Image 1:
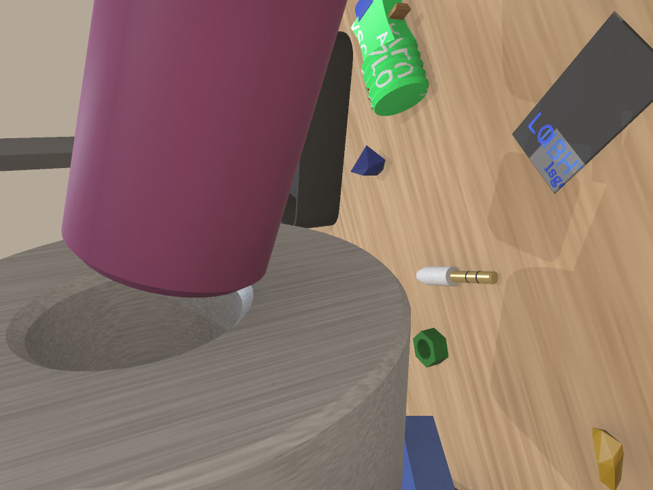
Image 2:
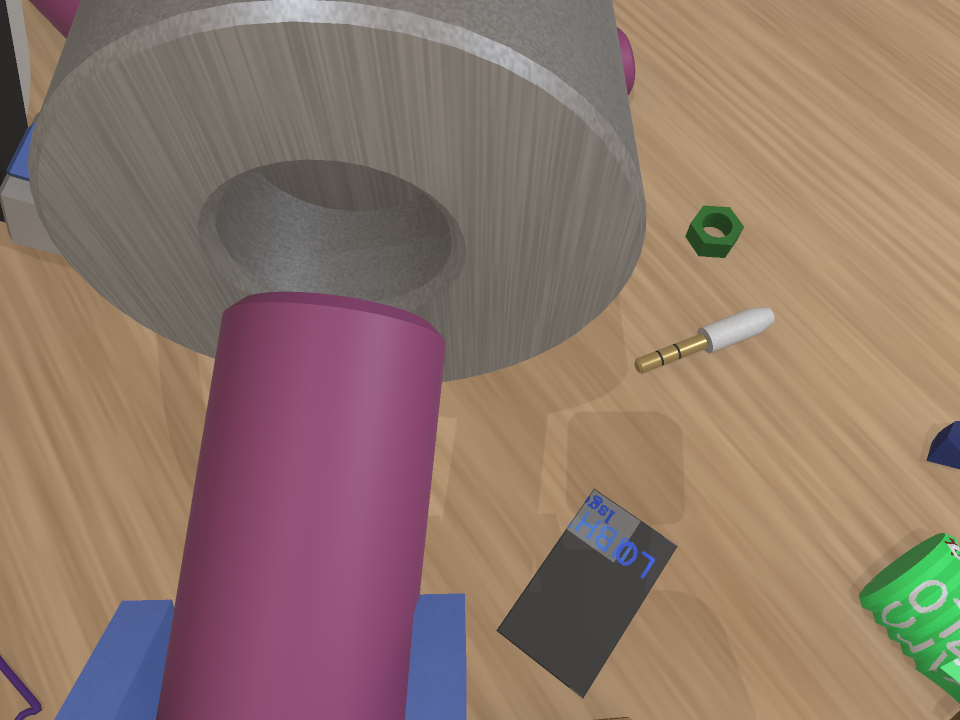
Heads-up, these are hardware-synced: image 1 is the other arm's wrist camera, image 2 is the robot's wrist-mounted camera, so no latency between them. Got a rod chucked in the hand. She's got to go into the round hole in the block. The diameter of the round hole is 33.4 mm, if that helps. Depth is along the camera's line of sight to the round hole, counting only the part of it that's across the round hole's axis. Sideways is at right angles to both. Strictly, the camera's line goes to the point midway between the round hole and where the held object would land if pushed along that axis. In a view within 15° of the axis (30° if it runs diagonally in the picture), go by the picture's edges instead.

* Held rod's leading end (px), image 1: (169, 254)
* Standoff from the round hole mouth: 7.6 mm
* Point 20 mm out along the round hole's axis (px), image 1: (118, 183)
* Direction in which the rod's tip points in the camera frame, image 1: [-0.30, 0.90, 0.32]
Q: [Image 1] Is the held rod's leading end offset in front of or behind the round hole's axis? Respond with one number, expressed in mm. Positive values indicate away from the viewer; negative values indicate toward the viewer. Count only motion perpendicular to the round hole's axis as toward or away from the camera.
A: 0.4
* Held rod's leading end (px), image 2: (339, 319)
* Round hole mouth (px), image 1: (138, 303)
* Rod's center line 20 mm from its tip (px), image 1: (196, 135)
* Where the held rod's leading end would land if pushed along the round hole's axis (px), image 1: (175, 295)
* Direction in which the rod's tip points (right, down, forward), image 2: [0.09, -0.98, 0.18]
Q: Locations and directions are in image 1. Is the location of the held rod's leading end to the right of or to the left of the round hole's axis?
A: Right
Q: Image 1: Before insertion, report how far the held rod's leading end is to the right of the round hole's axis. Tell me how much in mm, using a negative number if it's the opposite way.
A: 5.8
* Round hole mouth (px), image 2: (335, 252)
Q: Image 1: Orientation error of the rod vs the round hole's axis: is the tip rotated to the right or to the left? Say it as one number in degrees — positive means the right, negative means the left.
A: -18
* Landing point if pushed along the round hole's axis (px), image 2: (342, 275)
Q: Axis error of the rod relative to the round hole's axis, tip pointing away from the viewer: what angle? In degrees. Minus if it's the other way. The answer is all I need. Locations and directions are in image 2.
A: -18
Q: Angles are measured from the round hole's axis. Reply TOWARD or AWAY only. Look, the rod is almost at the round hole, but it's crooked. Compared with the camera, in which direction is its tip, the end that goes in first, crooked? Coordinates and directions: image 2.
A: TOWARD
